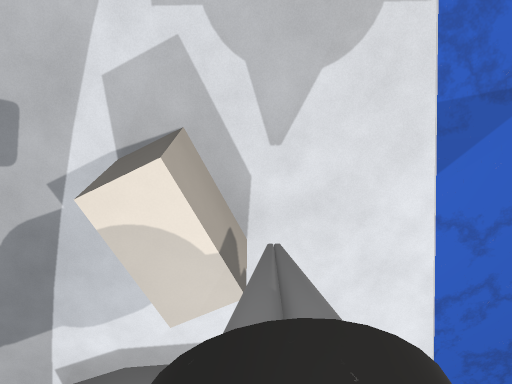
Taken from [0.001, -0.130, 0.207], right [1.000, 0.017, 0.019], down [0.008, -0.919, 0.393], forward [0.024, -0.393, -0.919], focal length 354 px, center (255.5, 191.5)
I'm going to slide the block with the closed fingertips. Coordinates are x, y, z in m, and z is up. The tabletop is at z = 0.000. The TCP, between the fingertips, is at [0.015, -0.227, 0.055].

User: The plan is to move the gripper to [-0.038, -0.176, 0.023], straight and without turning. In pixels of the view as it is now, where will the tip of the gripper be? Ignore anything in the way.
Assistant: [173, 135]

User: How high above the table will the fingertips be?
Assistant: 0.023 m

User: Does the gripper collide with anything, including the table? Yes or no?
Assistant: Yes

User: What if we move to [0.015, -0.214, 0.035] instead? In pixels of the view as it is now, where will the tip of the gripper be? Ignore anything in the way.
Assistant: [272, 209]

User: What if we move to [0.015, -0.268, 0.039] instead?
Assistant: [269, 295]
